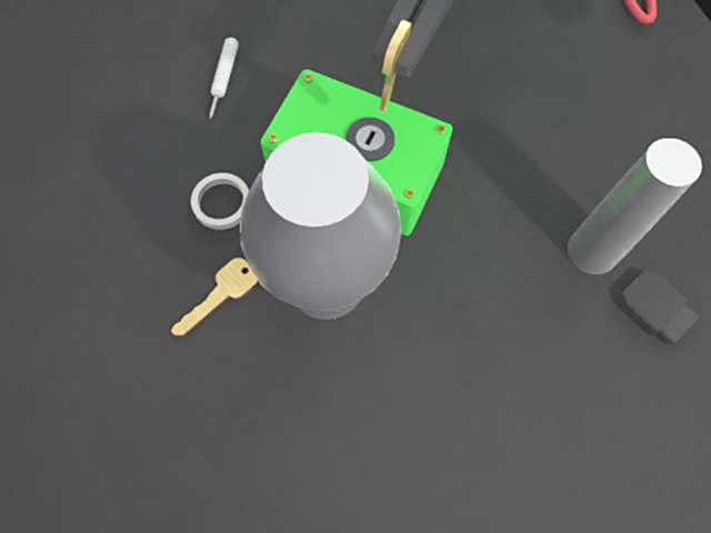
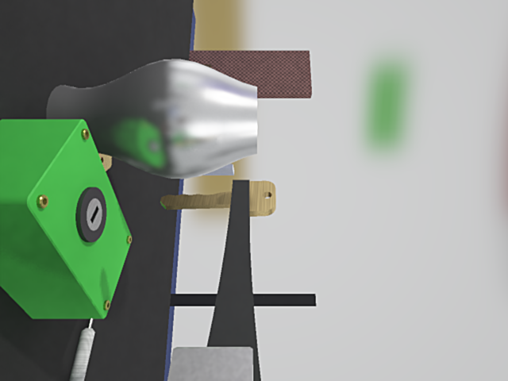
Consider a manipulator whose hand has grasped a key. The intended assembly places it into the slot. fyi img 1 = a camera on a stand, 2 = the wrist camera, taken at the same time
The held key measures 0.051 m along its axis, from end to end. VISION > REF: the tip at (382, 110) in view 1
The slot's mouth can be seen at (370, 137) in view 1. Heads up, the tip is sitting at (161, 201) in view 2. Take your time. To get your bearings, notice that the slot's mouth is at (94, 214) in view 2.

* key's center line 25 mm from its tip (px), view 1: (390, 75)
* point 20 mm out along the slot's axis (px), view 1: (371, 115)
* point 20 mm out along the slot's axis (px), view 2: (138, 214)
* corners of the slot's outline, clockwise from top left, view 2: (97, 205), (98, 209), (92, 223), (90, 219)
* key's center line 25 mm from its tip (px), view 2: (216, 199)
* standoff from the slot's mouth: 31.2 mm
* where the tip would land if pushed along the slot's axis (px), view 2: (91, 201)
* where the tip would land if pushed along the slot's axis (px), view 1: (379, 146)

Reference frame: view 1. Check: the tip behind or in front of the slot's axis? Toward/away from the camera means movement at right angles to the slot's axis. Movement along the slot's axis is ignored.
in front

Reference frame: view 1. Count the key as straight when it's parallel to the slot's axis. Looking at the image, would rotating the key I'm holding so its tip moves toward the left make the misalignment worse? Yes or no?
Yes

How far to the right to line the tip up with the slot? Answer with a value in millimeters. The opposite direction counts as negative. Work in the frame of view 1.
-5.0
